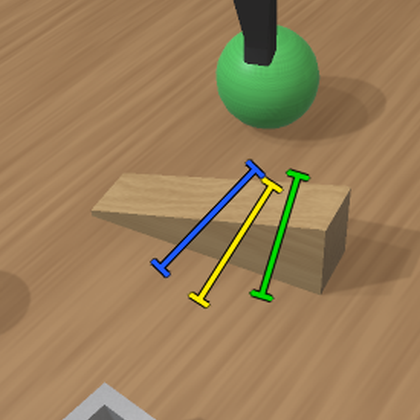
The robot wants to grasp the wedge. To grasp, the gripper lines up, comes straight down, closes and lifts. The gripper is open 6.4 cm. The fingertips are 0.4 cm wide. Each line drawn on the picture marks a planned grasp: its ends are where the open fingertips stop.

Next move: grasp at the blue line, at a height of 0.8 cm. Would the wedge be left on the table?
No.
